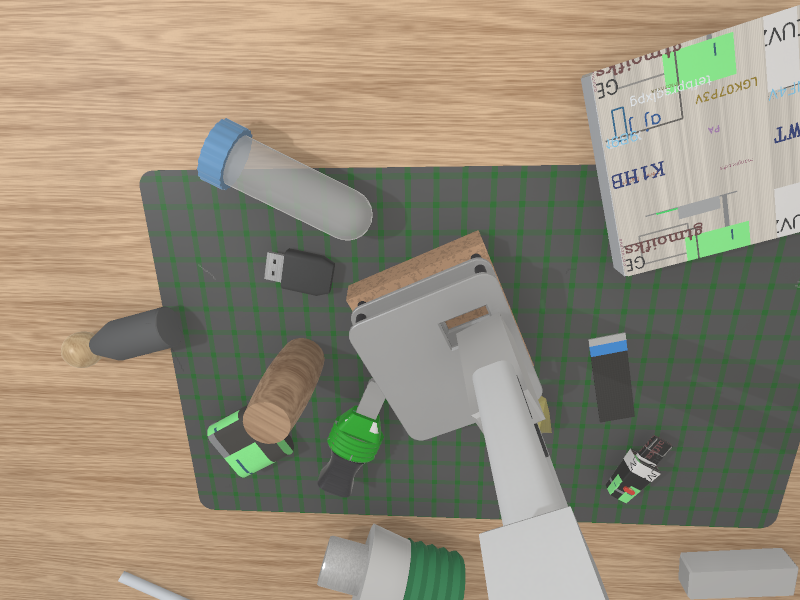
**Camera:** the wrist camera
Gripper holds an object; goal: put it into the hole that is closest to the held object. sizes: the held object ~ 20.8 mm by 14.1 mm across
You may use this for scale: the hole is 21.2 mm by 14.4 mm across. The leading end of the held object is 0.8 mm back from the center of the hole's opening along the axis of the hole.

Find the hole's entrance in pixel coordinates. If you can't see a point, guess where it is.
(468, 328)
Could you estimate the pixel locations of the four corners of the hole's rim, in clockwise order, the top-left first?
(440, 324), (485, 306), (496, 332), (452, 349)
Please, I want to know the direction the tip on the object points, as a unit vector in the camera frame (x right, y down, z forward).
[0.01, -0.43, 0.90]
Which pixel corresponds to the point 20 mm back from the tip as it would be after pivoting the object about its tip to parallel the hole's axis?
(492, 361)
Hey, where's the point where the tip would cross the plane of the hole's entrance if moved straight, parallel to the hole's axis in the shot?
(483, 332)
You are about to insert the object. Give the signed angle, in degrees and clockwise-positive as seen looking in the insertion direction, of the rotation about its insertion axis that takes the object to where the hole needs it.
+6°
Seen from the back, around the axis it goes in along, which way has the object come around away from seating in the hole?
Counterclockwise
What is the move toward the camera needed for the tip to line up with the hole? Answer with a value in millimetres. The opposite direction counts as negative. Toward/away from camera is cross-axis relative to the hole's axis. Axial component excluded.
+4.3
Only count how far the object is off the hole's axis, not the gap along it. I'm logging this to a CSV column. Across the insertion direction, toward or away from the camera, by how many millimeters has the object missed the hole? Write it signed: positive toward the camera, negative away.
-4.3
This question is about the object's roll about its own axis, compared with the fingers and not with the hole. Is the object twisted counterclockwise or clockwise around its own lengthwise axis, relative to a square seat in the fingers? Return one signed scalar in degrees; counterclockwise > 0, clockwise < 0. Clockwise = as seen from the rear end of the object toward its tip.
+6
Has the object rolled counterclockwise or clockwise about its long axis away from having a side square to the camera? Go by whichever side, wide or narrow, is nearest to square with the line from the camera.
Counterclockwise
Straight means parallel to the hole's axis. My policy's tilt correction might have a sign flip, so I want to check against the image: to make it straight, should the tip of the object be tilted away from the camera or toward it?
The tip should be tilted toward the camera.
